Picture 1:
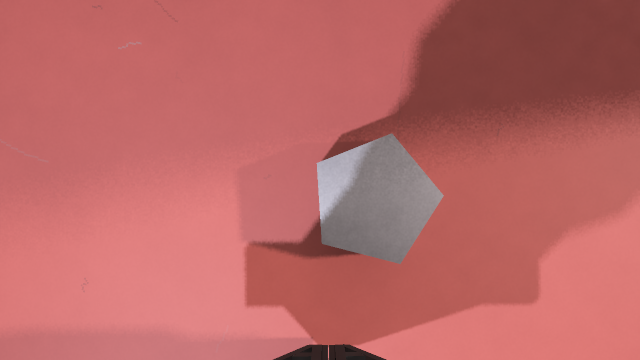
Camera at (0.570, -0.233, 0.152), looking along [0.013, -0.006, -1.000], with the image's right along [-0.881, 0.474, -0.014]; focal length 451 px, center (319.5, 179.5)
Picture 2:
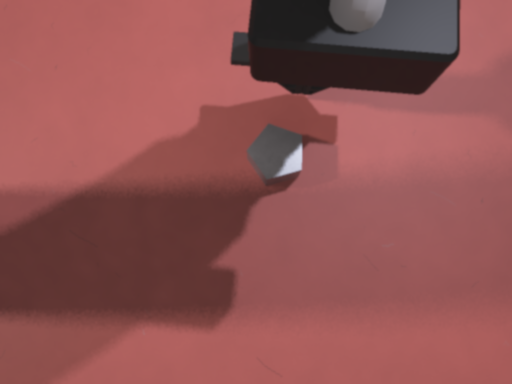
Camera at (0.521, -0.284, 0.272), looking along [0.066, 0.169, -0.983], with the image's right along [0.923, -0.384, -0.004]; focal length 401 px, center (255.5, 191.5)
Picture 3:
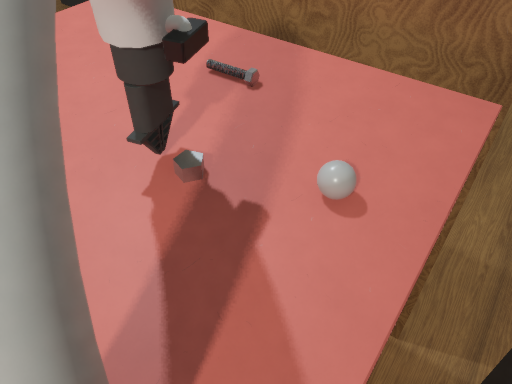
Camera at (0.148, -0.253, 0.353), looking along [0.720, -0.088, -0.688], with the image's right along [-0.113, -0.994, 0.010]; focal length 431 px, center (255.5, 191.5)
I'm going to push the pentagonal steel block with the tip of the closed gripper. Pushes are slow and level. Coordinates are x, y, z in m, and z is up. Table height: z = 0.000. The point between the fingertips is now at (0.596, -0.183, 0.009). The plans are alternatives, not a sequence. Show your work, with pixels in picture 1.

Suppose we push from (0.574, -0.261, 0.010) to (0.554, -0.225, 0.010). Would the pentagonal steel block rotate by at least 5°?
Center of mass: (371, 198)
Path: (271, 106) to (384, 178)
Looking along the push, its line passes 0.008 m left of the center of mass.
Pushing on the left turns it clockwise.
Answer: Yes.

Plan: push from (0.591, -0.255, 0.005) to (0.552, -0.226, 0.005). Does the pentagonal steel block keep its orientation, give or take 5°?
Center of mass: (371, 198)
Path: (238, 151) to (383, 172)
Looking along the push, its line passes 0.009 m left of the center of mass.
Pushing on the left turns it clockwise.
Answer: No
